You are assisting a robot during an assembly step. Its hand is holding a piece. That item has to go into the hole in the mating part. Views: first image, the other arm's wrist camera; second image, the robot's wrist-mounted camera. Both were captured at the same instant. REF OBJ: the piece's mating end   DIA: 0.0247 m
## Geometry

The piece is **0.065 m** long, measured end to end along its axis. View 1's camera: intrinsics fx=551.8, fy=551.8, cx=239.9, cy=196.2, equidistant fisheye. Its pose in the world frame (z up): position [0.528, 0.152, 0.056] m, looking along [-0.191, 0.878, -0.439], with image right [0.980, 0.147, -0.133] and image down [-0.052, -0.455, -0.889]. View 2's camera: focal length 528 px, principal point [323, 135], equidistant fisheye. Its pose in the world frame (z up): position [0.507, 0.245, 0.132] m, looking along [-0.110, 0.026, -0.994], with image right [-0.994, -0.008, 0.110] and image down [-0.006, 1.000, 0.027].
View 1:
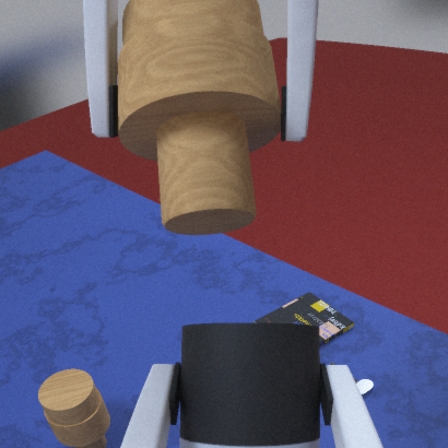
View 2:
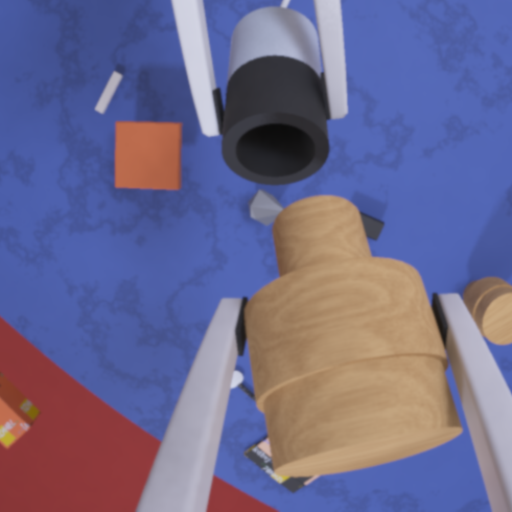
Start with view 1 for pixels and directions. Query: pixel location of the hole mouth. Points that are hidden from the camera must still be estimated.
[250, 328]
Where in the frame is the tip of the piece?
[209, 222]
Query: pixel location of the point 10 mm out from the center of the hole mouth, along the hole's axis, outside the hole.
[250, 288]
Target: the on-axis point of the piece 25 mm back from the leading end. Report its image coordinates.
[201, 135]
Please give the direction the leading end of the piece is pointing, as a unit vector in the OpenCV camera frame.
[0.11, 0.94, -0.32]
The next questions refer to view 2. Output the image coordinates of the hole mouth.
[275, 151]
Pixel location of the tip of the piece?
[315, 221]
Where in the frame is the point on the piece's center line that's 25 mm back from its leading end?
[333, 301]
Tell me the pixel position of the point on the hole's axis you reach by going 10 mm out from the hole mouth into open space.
[275, 176]
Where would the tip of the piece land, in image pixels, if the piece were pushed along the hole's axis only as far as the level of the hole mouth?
[310, 149]
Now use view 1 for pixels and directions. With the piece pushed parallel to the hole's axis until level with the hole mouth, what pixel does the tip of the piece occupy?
[207, 328]
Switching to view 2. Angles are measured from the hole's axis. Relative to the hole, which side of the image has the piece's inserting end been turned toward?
Left
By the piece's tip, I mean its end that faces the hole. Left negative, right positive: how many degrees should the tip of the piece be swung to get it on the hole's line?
7°
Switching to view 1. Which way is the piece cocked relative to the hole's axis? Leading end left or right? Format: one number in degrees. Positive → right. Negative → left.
7
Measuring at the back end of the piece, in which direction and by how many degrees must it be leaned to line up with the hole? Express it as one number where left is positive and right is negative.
-7°
